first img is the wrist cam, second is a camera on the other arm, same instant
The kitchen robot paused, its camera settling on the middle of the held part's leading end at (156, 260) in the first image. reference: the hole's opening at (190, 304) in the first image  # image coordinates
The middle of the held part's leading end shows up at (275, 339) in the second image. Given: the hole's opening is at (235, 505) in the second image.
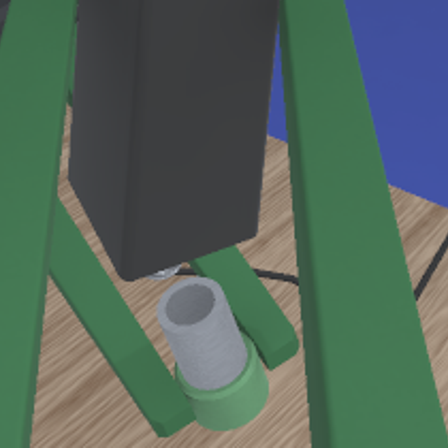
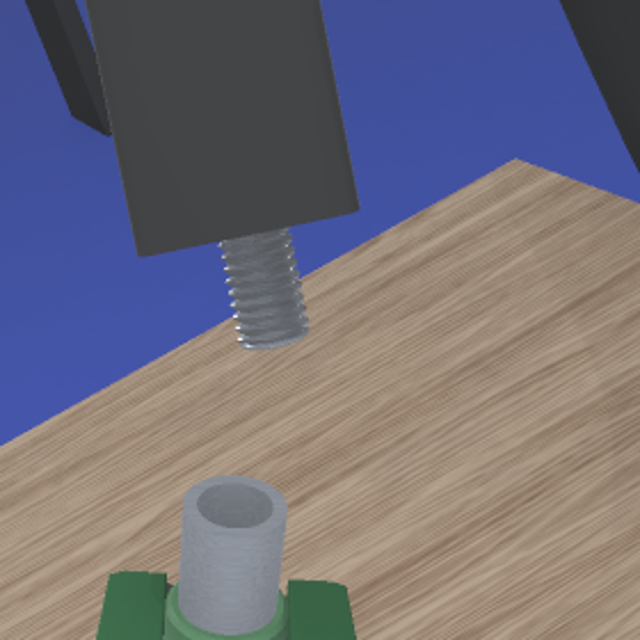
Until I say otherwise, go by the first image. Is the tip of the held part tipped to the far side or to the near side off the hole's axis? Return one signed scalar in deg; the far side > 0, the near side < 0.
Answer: 12

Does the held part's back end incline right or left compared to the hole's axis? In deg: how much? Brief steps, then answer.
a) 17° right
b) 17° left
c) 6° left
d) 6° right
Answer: Tip at (156, 260)
30 mm back along its center line: (167, 124)
If it were straight, that would be at (93, 116)
The difference has a component of 63.5 px right
At about 7.07 px/mm, that's 63.5 / 7.07 = 9.0 mm
Its back end leans asin(9.0 / 30) = 17° that way, so its tip points left
Answer: a

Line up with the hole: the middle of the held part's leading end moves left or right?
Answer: Right

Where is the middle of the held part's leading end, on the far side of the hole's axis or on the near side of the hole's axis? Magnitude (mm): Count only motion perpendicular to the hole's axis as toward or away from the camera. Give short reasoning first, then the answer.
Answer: The first image: tip at (156, 260), hole at (190, 304)
The second image: tip at (275, 339), hole at (235, 505)
Let g be the gap along the axis, d the offset away from the first image's camera, and s the offset to the right in the first image
s ≈ -2.1 mm
In the first image it looks 8.1 mm out along the axis: 0.7 g + 0.71 d + 0.01 s = 8.1
In the second image it looks 18.0 mm out along the axis: 0.81 g - 0.59 d + 0.07 s = 18.0
Solving: g = 17.9 mm, d = -6.2 mm
Answer: Near side, 6.2 mm
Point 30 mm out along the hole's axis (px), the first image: (134, 174)
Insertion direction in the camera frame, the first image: [0.30, 0.83, 0.48]
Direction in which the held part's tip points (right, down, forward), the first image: [-0.06, 0.80, 0.59]
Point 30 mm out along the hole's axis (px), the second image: (254, 258)
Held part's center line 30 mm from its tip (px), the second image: (216, 45)
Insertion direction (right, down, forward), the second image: [-0.04, 0.77, 0.63]
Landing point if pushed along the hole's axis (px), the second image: (262, 476)
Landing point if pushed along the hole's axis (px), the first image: (189, 336)

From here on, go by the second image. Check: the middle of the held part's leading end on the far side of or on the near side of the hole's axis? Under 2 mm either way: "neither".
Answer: Far side

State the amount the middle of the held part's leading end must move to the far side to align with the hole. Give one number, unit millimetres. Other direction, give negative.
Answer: -6.1
